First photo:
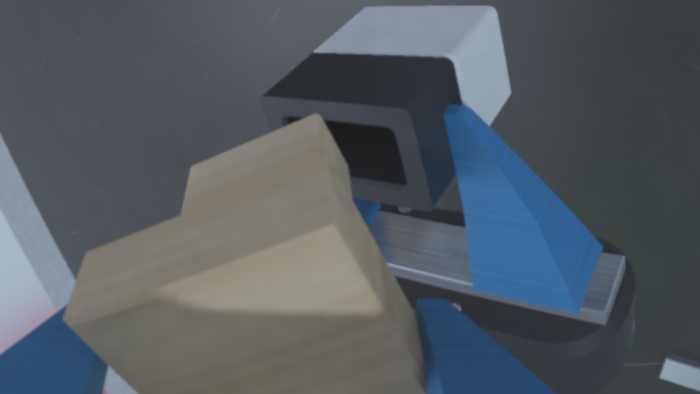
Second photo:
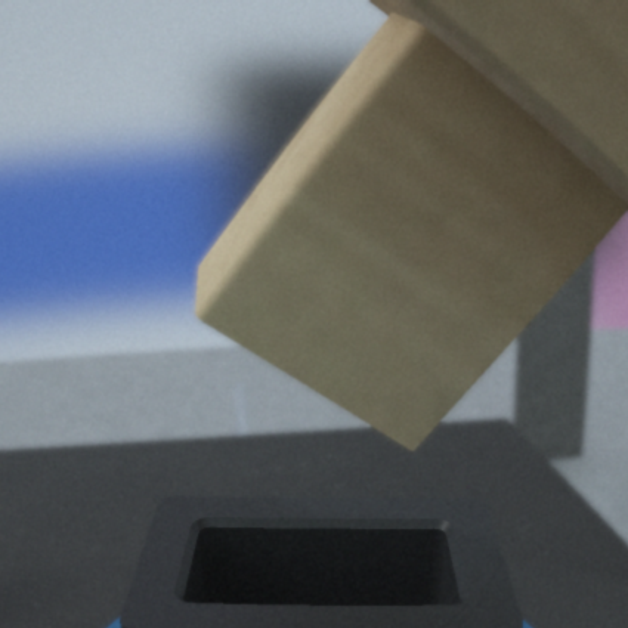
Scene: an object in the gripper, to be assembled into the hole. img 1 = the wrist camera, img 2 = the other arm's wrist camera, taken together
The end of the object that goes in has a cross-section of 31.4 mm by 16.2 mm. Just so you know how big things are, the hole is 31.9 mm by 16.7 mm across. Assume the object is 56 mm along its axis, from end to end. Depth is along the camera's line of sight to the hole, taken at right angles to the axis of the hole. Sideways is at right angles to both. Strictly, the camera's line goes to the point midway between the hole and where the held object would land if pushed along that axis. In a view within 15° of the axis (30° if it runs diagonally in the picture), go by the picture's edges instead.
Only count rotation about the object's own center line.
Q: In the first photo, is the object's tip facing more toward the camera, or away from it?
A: Away
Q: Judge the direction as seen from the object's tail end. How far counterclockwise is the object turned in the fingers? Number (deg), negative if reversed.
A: 29
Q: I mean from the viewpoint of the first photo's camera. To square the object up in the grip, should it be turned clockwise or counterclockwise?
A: Clockwise
